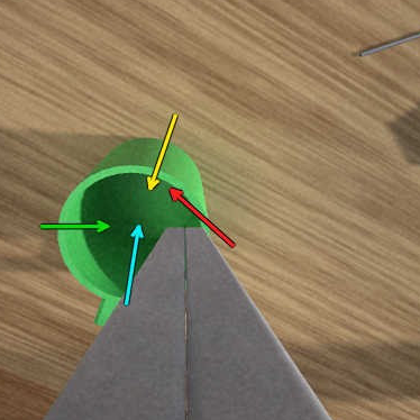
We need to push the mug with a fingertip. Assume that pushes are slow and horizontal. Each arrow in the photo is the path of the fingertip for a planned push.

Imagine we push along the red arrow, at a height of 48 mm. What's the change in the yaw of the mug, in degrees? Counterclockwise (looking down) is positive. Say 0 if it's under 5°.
38
